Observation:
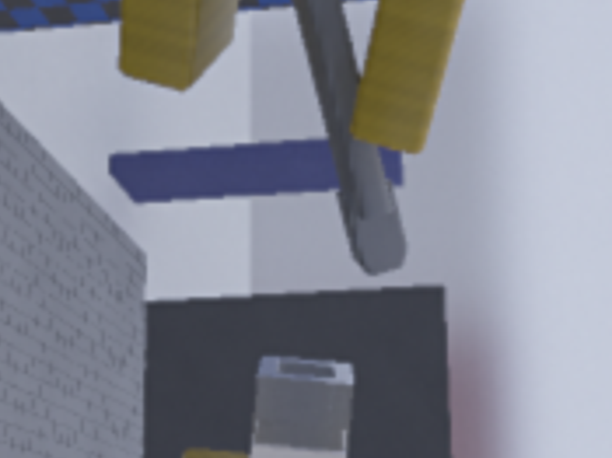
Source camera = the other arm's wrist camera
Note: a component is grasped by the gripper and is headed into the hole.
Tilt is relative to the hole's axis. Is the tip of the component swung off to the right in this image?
Yes.
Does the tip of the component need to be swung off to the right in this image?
No.
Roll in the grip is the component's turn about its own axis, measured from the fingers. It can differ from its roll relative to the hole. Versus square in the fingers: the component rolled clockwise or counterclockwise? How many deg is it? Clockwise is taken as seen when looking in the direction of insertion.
Can't tell exactly from this view: probably between 1 degree clockwise and 32 degrees counterclockwise. I'd look again from closer, or from another side.
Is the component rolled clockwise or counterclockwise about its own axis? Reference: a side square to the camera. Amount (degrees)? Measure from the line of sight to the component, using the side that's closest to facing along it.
Hard to tell from this view: somewhere between 8 degrees clockwise and 25 degrees counterclockwise. A closer look or another angle would help.
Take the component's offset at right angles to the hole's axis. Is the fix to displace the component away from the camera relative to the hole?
No
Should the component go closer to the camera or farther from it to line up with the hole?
Closer
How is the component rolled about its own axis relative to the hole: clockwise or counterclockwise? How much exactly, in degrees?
Can't tell exactly from this view: somewhere between 10 degrees clockwise and 23 degrees counterclockwise. A closer look or another angle would help.
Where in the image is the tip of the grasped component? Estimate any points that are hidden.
(384, 270)
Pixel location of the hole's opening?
(306, 369)
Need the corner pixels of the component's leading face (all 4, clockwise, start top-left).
(365, 273), (395, 264), (403, 267), (372, 276)
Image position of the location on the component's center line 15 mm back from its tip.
(350, 138)
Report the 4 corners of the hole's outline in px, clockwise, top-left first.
(278, 360), (334, 366), (335, 378), (276, 373)
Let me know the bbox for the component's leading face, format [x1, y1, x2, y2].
[365, 264, 403, 276]
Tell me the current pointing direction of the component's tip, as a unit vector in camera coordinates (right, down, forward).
[0.26, 0.92, 0.28]
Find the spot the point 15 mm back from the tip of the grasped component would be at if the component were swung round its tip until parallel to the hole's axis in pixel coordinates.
(399, 134)
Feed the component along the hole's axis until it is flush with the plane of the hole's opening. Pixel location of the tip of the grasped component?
(373, 367)
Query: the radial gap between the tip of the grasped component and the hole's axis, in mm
9.1
